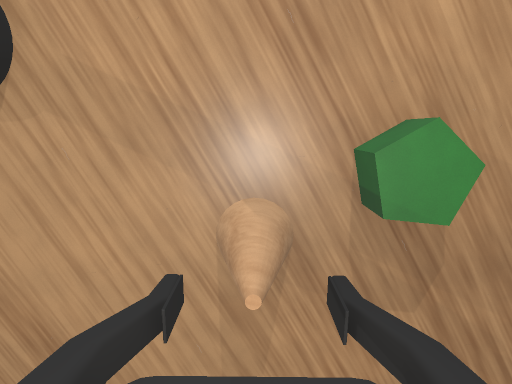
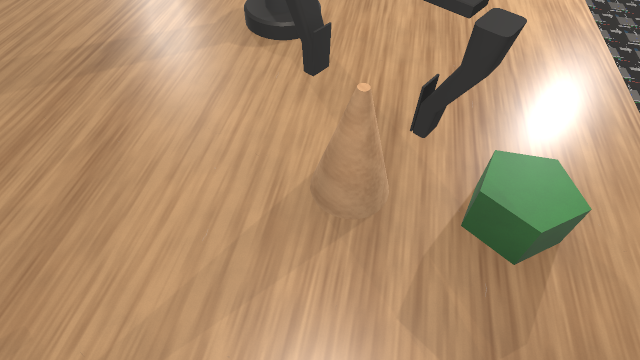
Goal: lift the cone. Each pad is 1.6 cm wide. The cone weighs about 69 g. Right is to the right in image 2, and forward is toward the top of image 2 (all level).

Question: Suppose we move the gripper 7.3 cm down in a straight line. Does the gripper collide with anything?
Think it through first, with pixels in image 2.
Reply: Path of the gripper's tip: (366, 96) to (354, 171)
Height above the table: 8.9 cm to 1.6 cm
After 6.5 cm, the body of the gripper hits the cone at (364, 82).
Answer: Yes
